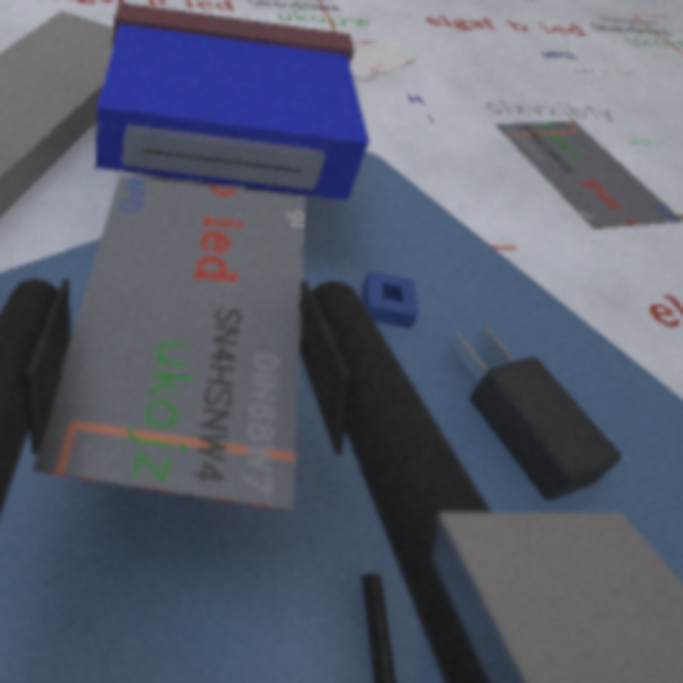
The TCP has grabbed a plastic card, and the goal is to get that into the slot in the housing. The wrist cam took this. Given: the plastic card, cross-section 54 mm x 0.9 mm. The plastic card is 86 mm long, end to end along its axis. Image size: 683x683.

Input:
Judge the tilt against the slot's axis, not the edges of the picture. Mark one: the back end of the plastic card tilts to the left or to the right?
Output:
left
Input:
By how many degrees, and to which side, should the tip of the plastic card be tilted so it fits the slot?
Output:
6° to the left
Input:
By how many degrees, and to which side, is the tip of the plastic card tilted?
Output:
6° to the right
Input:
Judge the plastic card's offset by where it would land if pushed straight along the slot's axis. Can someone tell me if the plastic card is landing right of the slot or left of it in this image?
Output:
It's landing left of it.
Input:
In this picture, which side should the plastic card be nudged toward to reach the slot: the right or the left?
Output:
It should be nudged toward the right.
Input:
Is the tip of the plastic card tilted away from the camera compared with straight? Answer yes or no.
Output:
no
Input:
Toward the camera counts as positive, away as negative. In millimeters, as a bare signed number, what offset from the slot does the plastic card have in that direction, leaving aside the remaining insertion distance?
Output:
16
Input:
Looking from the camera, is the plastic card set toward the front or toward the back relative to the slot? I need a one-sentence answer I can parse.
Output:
It is set toward the front.
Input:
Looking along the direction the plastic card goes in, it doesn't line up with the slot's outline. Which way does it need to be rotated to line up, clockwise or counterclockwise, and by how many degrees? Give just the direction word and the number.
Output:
clockwise 6
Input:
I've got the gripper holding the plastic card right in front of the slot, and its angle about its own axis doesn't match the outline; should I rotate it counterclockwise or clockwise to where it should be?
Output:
Rotate it 6° clockwise.
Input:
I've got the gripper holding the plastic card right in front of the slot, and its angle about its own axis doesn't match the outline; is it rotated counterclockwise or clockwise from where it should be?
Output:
It's rotated 6° counterclockwise from where it should be.
